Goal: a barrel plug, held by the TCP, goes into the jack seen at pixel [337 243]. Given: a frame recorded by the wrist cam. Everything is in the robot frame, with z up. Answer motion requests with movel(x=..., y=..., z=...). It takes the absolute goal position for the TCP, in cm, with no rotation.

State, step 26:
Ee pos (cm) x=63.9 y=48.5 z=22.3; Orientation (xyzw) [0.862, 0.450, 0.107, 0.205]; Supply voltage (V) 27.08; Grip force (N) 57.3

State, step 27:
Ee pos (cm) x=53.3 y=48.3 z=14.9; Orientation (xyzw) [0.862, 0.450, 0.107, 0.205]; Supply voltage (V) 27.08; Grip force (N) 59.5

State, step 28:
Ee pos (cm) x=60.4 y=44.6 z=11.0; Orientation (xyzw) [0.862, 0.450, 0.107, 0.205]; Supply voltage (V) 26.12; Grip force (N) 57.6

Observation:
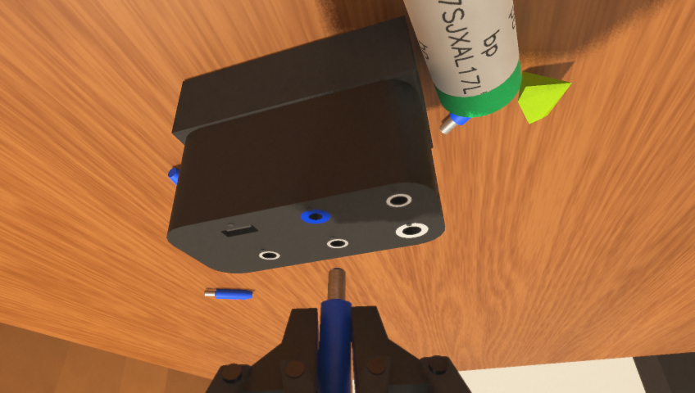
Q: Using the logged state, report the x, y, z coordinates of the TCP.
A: x=60.4 y=44.6 z=11.0

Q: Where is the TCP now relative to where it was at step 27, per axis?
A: x=7.1 y=-3.7 z=-3.9

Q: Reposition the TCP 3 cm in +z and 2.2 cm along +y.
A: movel(x=60.4, y=46.8, z=14.0)
